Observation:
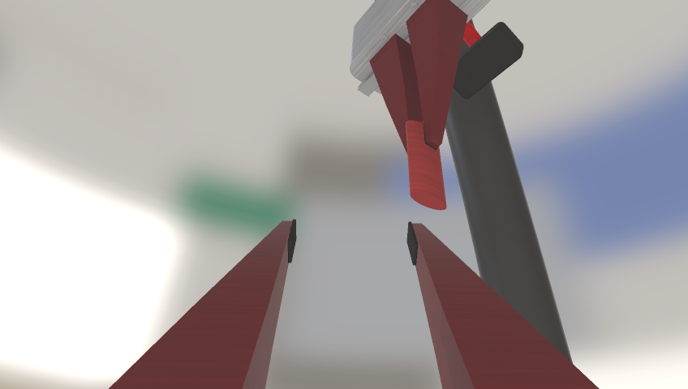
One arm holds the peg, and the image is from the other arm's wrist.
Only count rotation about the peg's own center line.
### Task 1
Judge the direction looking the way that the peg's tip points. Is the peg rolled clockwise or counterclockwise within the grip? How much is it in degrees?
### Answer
4° clockwise
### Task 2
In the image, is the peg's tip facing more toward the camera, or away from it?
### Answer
Toward
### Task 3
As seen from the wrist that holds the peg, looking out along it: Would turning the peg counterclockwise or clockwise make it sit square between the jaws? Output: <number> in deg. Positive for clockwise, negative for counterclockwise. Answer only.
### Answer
-4
